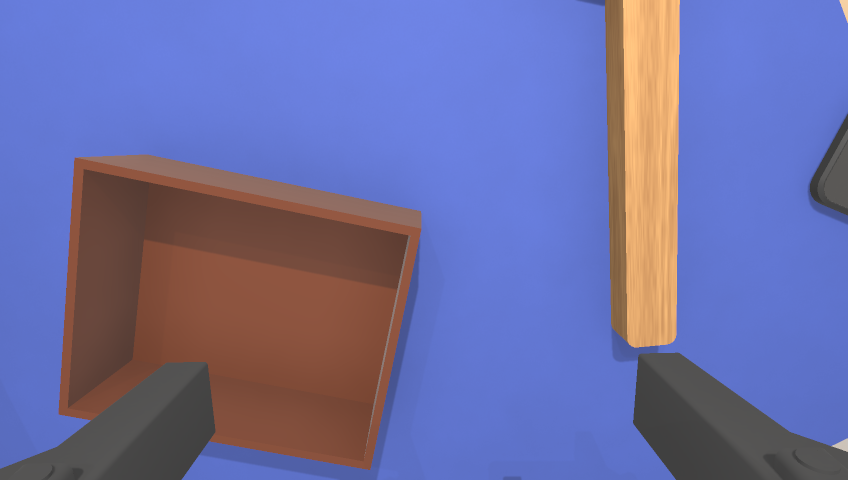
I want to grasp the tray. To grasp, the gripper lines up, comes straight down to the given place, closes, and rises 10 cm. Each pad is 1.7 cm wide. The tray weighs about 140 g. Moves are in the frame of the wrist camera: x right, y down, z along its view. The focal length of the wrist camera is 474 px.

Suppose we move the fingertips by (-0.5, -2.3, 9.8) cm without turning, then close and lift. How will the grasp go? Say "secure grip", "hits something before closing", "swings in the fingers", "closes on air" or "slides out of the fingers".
closes on air

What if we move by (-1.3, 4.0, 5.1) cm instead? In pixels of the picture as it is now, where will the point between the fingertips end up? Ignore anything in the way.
(383, 467)

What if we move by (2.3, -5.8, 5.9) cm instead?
(492, 163)
